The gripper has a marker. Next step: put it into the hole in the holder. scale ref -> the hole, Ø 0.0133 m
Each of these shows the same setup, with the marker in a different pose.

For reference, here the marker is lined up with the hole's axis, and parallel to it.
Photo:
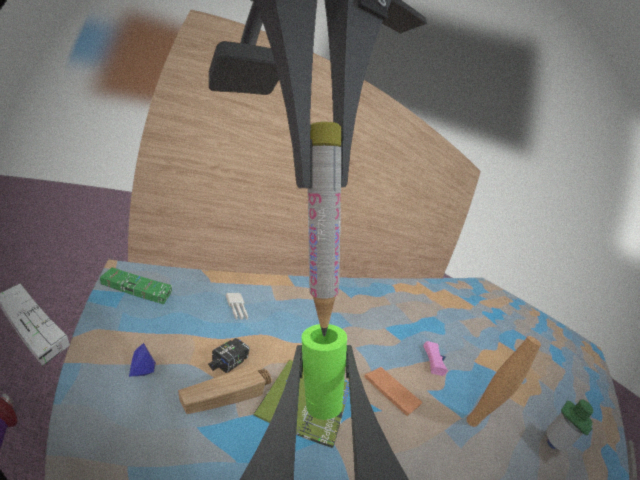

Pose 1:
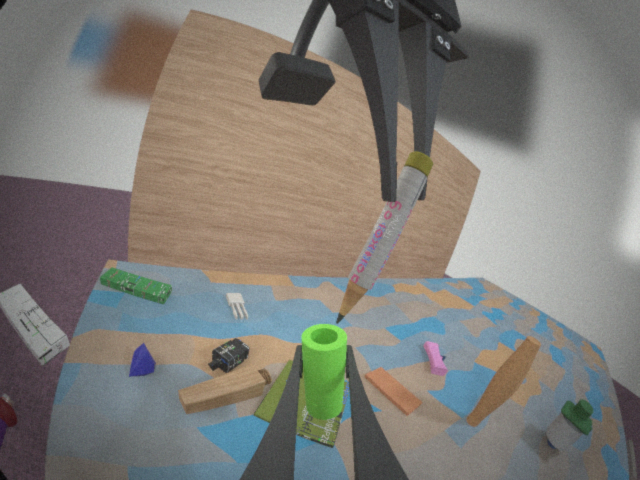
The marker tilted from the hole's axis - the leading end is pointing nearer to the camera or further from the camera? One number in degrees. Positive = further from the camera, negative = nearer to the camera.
-9

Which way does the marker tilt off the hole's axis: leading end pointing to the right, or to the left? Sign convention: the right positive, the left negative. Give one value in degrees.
-26
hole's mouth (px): [324, 335]
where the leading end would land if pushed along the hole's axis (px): [336, 325]

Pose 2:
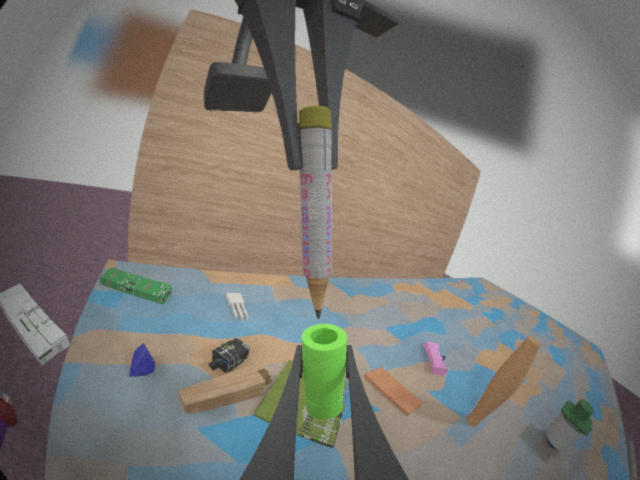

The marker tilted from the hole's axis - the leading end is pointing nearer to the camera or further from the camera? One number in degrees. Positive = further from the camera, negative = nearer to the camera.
1

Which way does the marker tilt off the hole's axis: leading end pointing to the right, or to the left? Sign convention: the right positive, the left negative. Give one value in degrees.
1
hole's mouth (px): [324, 335]
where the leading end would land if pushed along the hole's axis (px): [318, 330]

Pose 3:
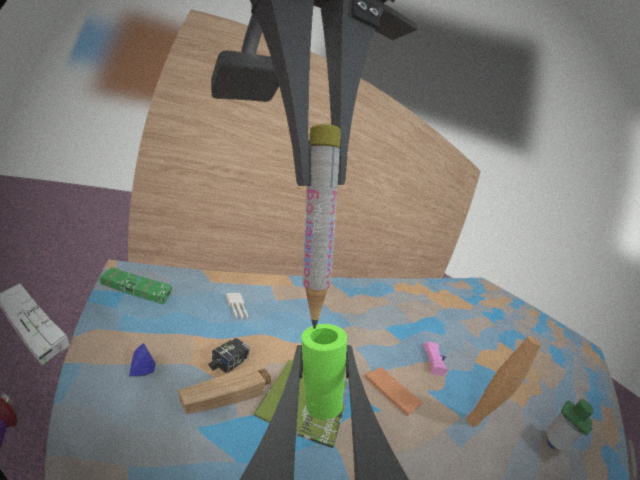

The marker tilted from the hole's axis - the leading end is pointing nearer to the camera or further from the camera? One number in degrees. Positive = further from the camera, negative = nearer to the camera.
-2

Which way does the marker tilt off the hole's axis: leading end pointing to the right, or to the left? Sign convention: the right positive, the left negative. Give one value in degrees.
-3
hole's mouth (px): [324, 335]
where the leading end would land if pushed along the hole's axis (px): [314, 329]

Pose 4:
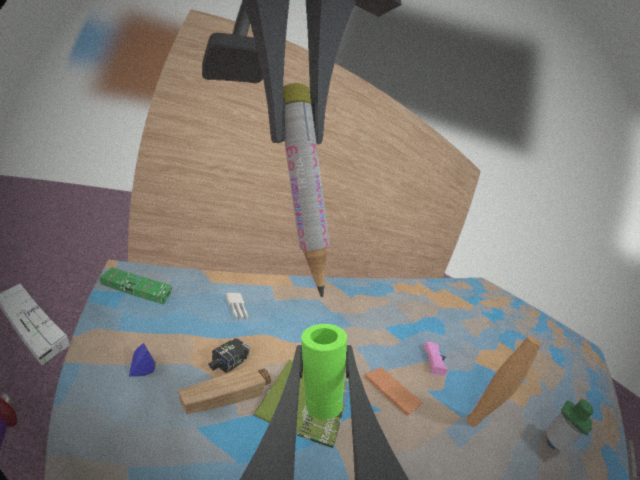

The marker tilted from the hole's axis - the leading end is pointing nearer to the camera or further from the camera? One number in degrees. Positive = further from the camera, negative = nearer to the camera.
-2

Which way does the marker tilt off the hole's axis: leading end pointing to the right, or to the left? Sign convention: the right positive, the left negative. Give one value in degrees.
7
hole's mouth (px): [324, 335]
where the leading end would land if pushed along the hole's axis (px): [322, 331]

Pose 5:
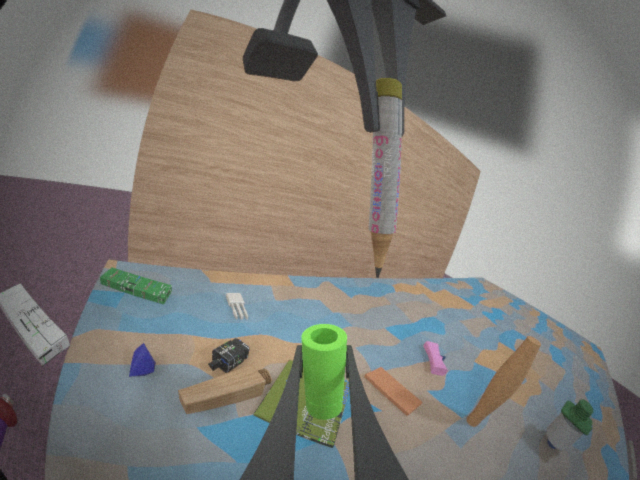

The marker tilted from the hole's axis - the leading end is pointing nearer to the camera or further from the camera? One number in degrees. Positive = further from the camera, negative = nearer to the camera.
2

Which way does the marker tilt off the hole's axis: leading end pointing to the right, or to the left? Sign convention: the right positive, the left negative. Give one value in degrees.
-2
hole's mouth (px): [324, 335]
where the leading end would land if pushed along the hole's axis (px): [373, 319]

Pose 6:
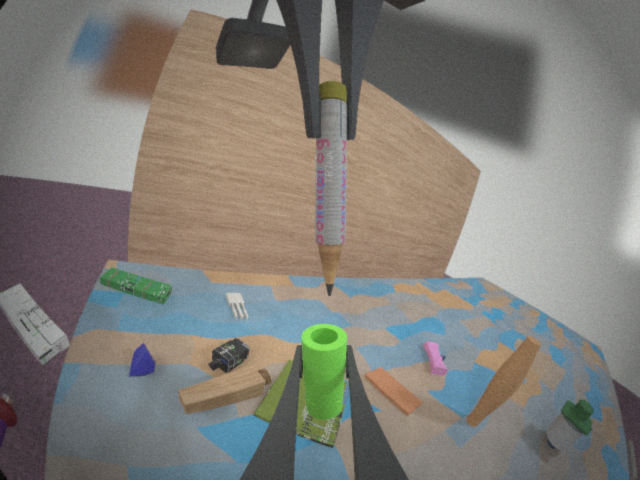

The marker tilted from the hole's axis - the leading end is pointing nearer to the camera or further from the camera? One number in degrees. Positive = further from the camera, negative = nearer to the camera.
-6

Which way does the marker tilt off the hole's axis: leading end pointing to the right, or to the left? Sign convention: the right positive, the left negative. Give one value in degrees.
0
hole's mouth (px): [324, 335]
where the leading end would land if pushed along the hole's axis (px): [329, 334]

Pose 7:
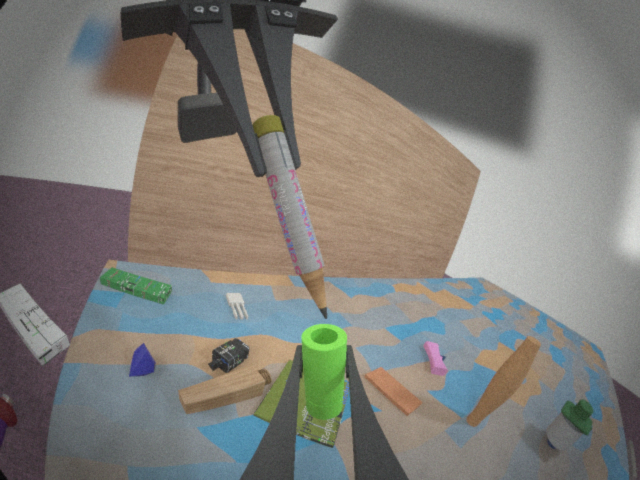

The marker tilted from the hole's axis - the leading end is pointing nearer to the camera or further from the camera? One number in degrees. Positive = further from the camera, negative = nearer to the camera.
-9

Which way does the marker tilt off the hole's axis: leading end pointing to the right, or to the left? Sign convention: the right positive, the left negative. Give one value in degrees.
17
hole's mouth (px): [324, 335]
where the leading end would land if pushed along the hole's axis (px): [326, 337]
